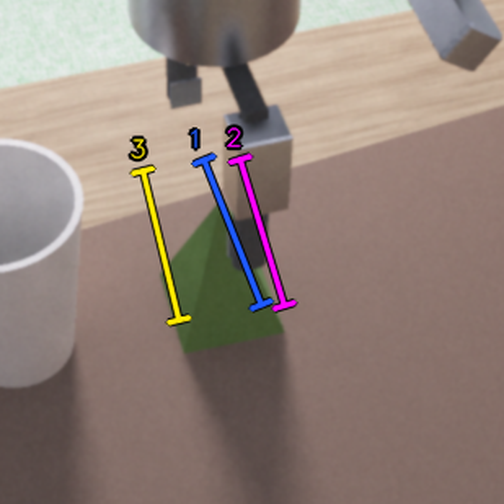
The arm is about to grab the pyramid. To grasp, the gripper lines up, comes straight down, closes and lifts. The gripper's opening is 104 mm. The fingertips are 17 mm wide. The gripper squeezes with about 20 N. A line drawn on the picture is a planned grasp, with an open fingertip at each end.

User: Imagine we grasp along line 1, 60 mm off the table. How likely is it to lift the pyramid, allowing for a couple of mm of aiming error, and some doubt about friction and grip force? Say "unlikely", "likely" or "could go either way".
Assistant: likely
